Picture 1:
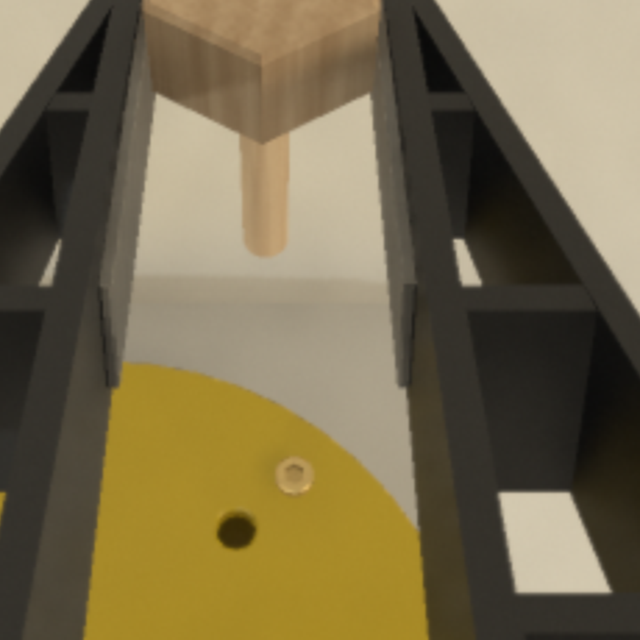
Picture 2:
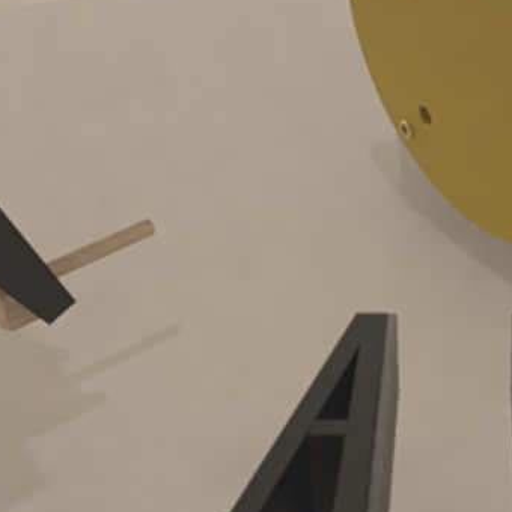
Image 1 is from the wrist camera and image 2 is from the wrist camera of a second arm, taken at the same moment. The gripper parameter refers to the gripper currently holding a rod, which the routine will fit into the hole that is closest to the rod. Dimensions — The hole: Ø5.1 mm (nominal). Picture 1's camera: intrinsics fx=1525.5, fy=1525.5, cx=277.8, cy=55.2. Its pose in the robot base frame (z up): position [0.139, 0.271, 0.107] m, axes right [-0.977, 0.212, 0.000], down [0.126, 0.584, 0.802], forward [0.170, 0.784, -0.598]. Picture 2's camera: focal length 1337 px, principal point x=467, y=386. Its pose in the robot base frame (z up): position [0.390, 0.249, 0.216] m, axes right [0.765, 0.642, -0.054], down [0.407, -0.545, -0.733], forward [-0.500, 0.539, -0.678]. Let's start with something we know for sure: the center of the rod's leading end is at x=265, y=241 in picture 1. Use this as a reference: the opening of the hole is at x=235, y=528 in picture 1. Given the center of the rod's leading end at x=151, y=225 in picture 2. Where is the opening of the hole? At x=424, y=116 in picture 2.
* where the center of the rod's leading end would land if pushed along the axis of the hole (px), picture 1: x=269, y=530
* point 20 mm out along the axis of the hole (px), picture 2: x=359, y=145
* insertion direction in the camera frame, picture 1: [0.00, 0.60, 0.80]
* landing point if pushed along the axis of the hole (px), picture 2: x=414, y=108

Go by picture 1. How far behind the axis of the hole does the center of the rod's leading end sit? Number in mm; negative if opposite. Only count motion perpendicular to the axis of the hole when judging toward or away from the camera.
-0.5
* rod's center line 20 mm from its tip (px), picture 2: x=72, y=261
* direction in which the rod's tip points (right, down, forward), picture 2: [0.79, -0.45, 0.42]
